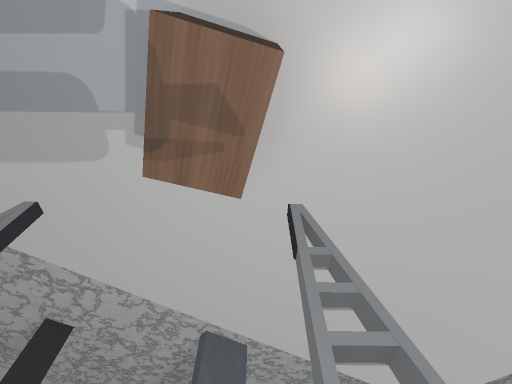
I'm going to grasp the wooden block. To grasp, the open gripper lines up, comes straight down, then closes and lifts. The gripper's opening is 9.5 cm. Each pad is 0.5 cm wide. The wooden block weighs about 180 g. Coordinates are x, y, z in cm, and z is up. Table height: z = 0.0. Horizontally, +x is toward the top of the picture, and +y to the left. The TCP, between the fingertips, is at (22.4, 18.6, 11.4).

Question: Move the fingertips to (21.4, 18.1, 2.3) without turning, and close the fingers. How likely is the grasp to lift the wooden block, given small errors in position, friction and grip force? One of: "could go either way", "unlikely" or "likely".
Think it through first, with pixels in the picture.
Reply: Open fingertips: (145, 140) and (281, 141)
Their height above the table: 2.3 cm
Way in: clear.
The fingers overlap it by 3.1 cm from their tips.
Width at the pads: 6.5 cm
Once gripped, the pads press on it about 10° from head-on.
Weight: about 180 g
Center of mass: (211, 108), 2.4 cm horizontally from the middle of where it's gripped
The pads can hold that.
Answer: likely

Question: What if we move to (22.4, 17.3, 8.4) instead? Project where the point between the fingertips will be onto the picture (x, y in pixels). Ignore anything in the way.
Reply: (209, 171)

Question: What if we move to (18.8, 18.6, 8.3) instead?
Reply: (193, 227)
